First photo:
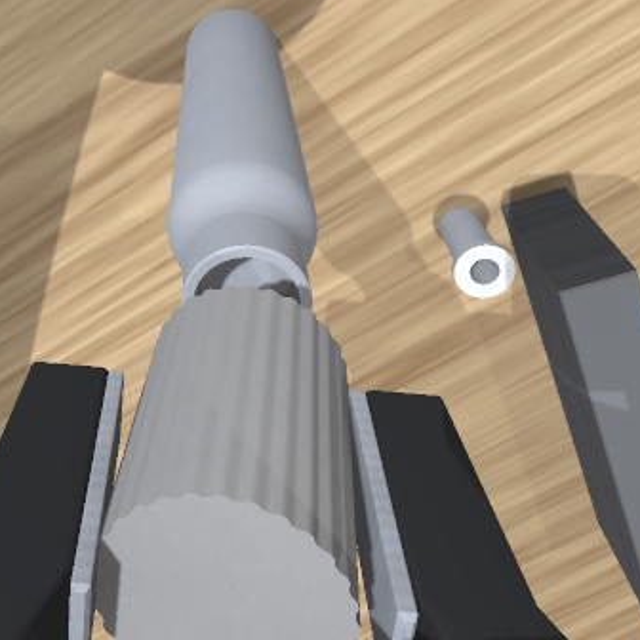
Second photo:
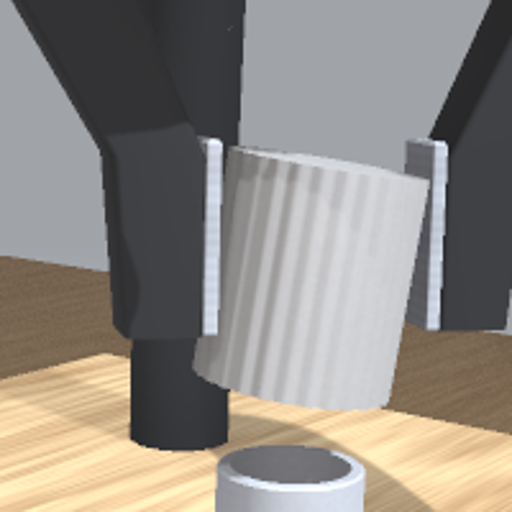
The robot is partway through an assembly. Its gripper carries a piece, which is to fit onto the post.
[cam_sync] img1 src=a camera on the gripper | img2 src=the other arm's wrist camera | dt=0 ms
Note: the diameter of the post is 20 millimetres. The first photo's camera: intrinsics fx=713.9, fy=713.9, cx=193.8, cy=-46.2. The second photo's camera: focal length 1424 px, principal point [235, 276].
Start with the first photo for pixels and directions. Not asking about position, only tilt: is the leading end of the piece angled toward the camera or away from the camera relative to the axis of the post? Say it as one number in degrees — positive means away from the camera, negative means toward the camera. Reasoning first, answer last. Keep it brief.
Leading end at [249, 370]
20 mm back along its center line: [232, 509]
If it were straight, that would be at [257, 514]
The difference has a component of 3.9 px toward the camera
At about 7.14 px/mm, that's 3.9 / 7.14 = 0.5 mm
Its back end leans asin(0.5 / 20) = 1° that way, so its leading end points away from the camera
=> 1
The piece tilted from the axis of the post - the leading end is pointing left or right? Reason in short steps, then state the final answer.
Leading end at [249, 370]
20 mm back along its center line: [232, 509]
If it were straight, that would be at [257, 514]
The difference has a component of 24.4 px left
At about 9.03 px/mm, that's 24.4 / 9.03 = 2.7 mm
Its back end leans asin(2.7 / 20) = 8° that way, so its leading end points right
=> right
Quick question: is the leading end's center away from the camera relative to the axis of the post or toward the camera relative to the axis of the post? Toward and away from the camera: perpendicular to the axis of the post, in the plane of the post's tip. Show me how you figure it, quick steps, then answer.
The first photo: leading end at [249, 370], post at [246, 304]
The second photo: leading end at [290, 382], post at [290, 465]
Let g be the gap along the axis, d the offset away from the first photo's camera, and s the offset to the right in the first photo
s ≈ -0.2 mm
In the first photo it looks 8.2 mm out along the axis: 0.64 g + 0.77 d = 8.2
In the second photo it looks 11.0 mm out along the axis: 0.96 g + 0.27 d - 0.13 s = 11.0
Solving: g = 11.0 mm, d = 1.5 mm
=> away
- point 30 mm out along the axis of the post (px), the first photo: [257, 495]
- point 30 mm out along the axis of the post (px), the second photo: [299, 244]
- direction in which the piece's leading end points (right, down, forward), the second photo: [-0.16, 0.98, 0.14]
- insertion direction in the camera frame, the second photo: [-0.03, 0.99, 0.17]
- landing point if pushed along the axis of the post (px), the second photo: [287, 462]
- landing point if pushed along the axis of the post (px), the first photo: [246, 312]
